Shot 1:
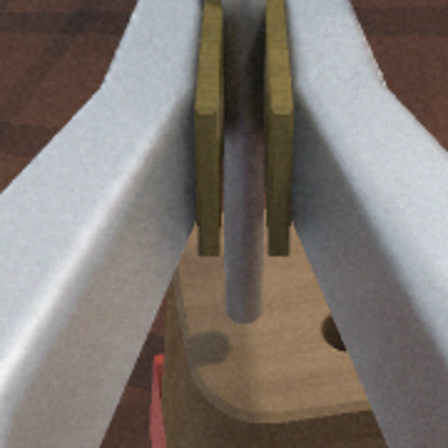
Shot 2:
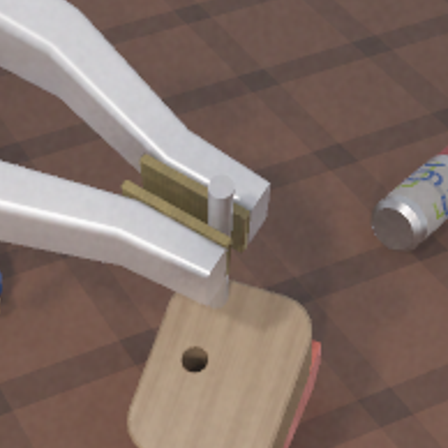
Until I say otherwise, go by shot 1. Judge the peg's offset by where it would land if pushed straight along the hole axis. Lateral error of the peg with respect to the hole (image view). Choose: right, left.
Left
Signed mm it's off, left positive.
14.8 mm
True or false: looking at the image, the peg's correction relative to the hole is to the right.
True
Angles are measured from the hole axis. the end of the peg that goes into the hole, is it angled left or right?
right
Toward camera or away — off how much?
5.1 mm toward the camera.
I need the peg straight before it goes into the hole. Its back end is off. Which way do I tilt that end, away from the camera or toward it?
Toward the camera.
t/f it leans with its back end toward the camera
false
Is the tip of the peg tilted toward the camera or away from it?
toward
